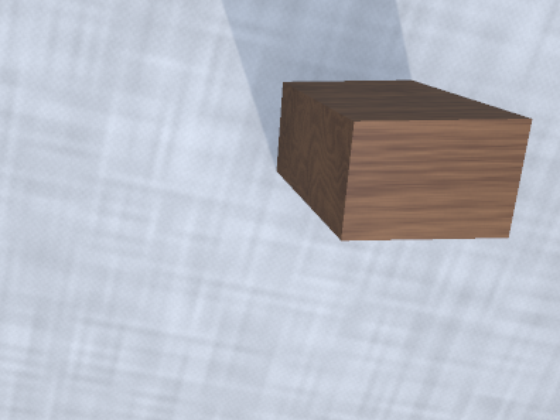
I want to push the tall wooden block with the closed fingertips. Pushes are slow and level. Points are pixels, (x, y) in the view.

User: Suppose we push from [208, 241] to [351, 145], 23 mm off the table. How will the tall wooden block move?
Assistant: It slides along with almost no turn.
